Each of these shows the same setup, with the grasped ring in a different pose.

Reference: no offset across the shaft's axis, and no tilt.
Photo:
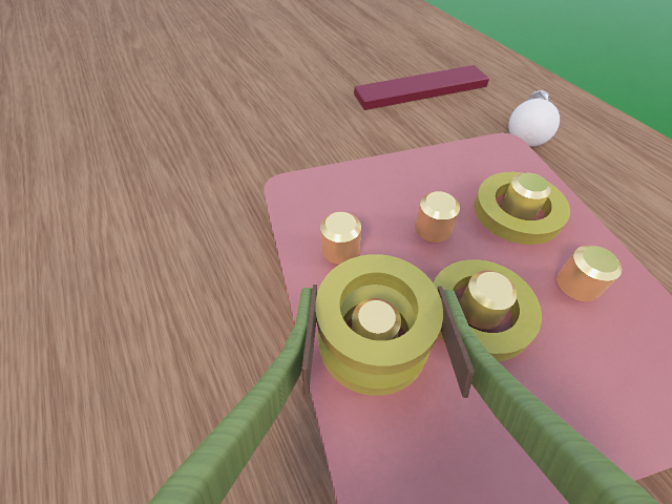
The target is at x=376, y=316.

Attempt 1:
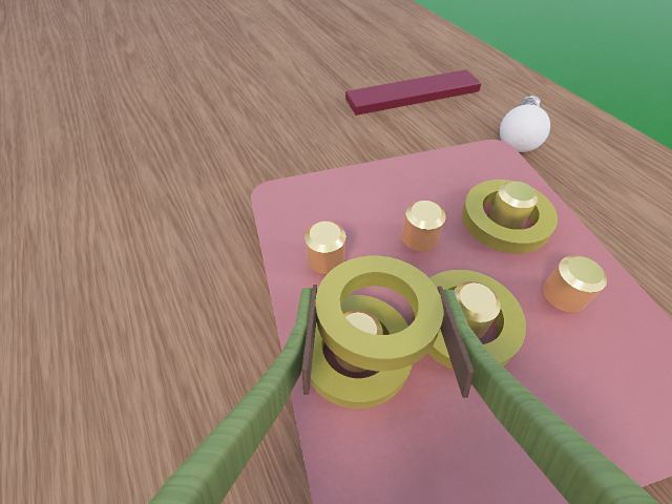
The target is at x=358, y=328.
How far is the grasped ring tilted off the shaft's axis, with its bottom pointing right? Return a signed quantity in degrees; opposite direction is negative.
0
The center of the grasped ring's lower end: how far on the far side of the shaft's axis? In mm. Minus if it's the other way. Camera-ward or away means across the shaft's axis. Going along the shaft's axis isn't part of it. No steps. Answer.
4.3
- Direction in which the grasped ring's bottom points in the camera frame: [-0.01, 0.70, 0.71]
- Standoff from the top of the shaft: 2.3 mm

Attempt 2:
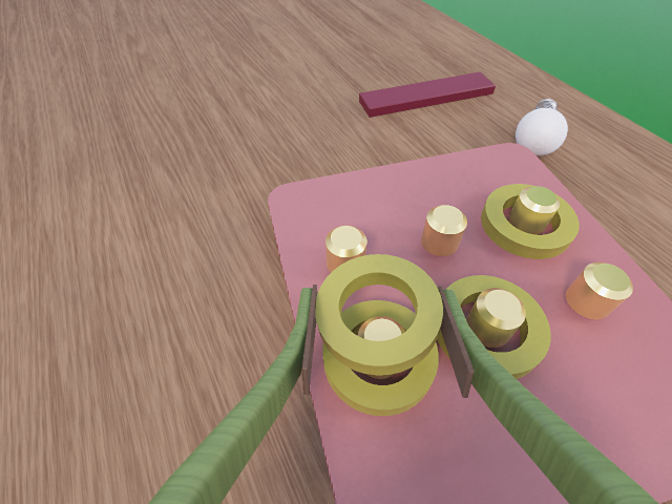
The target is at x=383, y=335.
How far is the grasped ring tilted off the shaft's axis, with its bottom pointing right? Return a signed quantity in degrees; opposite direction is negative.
5
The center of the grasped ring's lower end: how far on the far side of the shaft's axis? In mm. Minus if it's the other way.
5.2
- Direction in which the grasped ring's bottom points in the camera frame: [0.10, 0.61, 0.78]
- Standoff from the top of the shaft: 1.8 mm

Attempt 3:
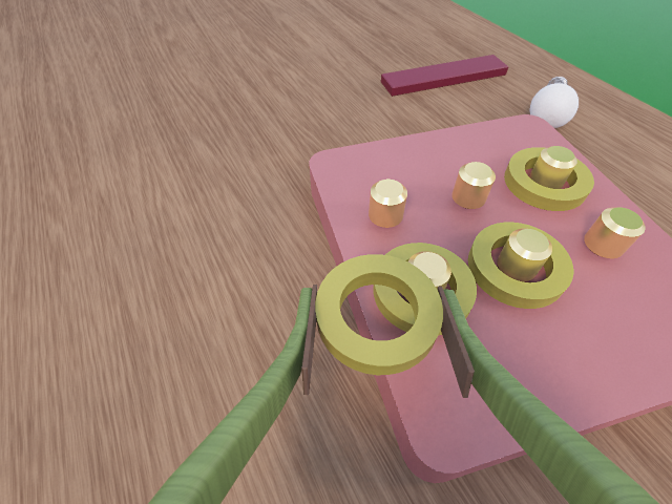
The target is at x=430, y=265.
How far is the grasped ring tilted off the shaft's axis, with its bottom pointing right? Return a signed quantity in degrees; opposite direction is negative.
0
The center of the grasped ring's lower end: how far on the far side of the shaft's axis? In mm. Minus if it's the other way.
-26.4
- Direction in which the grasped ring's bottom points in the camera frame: [0.01, 0.62, 0.79]
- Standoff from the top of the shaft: 2.8 mm

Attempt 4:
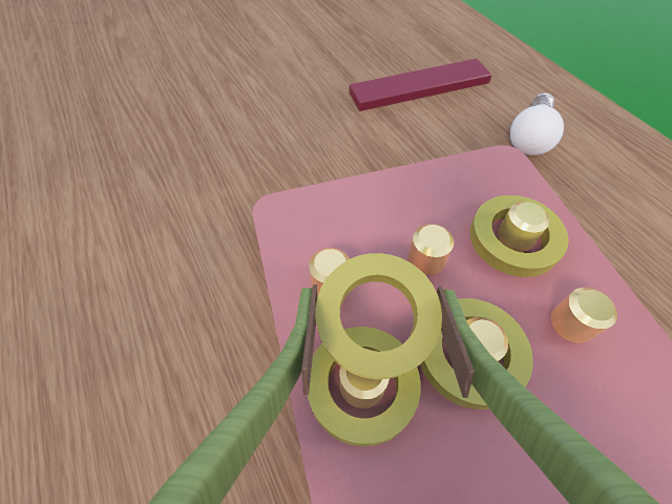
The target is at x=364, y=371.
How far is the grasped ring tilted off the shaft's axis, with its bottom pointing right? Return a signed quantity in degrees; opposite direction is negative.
-2
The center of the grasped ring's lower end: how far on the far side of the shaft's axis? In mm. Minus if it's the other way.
15.6
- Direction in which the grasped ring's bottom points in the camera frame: [0.01, 0.38, 0.93]
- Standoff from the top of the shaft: 5.8 mm

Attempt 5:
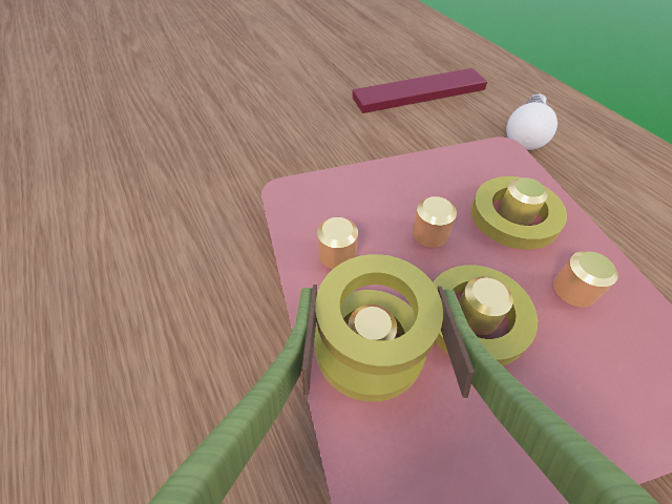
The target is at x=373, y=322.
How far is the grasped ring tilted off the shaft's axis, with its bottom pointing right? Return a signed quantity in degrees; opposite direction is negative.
0
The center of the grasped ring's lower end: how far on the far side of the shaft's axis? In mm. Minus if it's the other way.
1.7
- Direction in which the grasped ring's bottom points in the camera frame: [0.01, 0.62, 0.79]
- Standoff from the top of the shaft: 1.5 mm

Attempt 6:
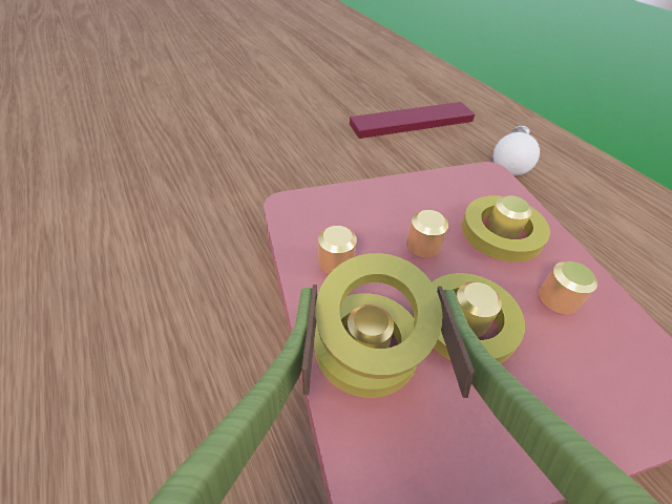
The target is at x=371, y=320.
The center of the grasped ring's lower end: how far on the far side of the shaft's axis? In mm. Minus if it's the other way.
-2.2
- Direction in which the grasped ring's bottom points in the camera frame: [0.02, 0.45, 0.89]
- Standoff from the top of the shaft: 5.8 mm

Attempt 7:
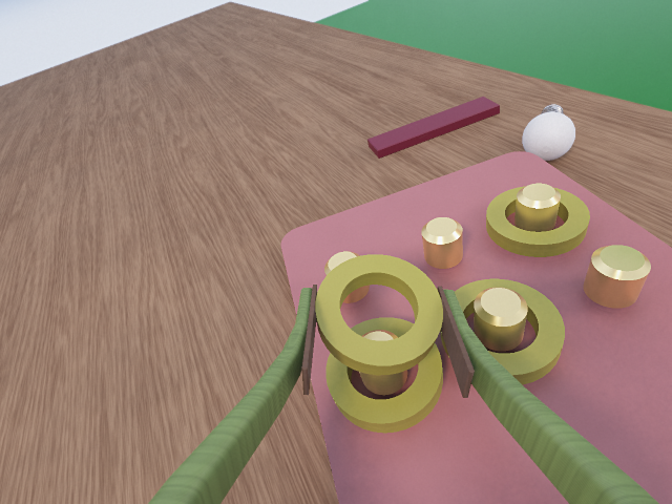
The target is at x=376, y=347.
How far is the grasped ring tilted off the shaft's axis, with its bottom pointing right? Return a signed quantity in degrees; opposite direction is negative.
-11
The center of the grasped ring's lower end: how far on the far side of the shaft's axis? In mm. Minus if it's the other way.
7.3
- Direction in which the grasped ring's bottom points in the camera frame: [0.01, 0.62, 0.79]
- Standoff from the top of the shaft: 5.1 mm
